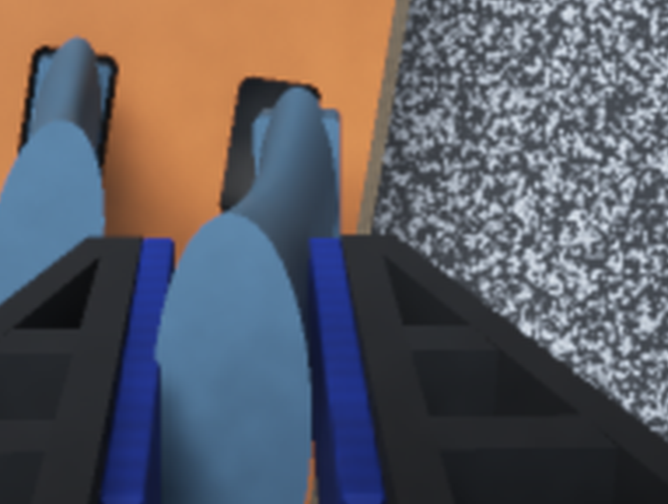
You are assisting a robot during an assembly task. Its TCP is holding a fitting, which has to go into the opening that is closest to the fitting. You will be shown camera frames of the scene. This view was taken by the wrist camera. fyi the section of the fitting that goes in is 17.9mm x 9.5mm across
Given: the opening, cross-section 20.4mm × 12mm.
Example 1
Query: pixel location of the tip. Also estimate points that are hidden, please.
[300, 181]
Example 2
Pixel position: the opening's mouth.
[270, 150]
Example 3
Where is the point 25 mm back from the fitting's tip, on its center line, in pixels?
[286, 229]
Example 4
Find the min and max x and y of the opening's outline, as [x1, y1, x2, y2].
[217, 74, 323, 225]
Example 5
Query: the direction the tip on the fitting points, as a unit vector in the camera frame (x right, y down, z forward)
[0.10, -0.05, 0.99]
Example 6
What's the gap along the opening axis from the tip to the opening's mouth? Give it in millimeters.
Unclear when looking along the axis: about 19 to 36 mm. A side view would settle it.
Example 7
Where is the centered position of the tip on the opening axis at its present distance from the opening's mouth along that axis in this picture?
[299, 190]
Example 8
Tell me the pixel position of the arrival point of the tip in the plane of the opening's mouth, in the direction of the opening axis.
[271, 142]
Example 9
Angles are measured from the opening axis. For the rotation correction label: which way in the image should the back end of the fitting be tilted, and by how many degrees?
Right, 13°
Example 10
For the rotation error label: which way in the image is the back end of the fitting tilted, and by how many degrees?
Left, 13°
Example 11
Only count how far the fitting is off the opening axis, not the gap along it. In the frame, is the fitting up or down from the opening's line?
It's up from the line in the frame.
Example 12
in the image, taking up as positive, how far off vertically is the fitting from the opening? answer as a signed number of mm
+1.2 mm
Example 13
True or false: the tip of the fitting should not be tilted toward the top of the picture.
False
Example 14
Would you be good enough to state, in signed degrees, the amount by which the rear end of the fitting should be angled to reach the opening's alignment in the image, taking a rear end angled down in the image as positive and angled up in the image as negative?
+2°
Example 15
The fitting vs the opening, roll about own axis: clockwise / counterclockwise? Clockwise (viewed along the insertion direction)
counterclockwise
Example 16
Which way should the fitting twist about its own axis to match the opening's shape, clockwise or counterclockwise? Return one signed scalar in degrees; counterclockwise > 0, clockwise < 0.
-10
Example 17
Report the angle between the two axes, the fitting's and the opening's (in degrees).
13
